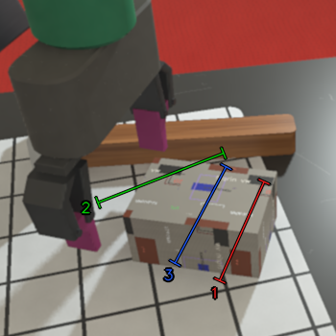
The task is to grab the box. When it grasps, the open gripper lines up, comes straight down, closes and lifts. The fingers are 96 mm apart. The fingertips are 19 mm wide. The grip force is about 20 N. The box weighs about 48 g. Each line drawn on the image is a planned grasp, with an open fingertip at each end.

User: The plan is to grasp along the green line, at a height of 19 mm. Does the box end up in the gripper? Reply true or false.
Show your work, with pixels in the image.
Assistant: Open fingertips: (98, 202) and (223, 153)
Way in: clear.
The fingers overlap it by 19 mm from their tips.
They meet a corner or a slope.
That's too steep for friction to hold.
Answer: false
